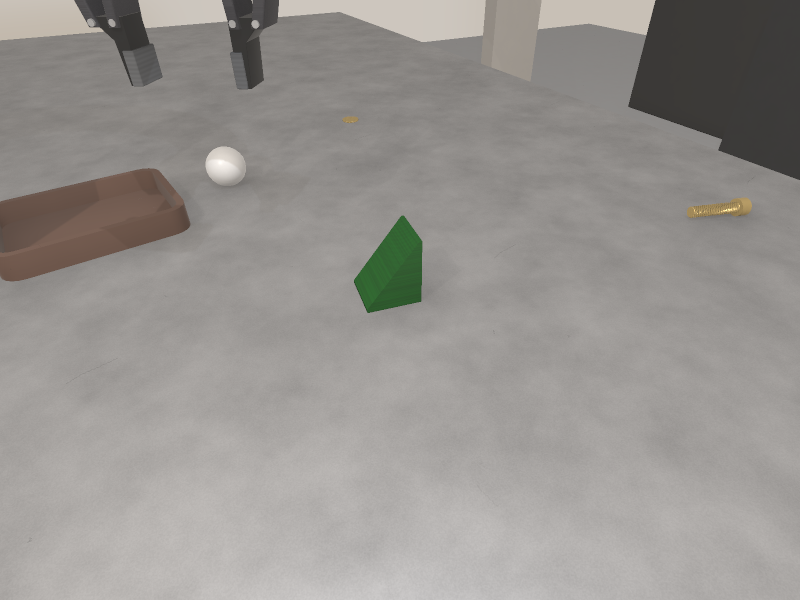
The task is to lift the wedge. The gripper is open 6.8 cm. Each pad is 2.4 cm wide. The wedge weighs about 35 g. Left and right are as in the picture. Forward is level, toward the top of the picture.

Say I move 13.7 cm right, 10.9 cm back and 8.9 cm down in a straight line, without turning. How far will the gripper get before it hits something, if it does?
About 16.2 cm
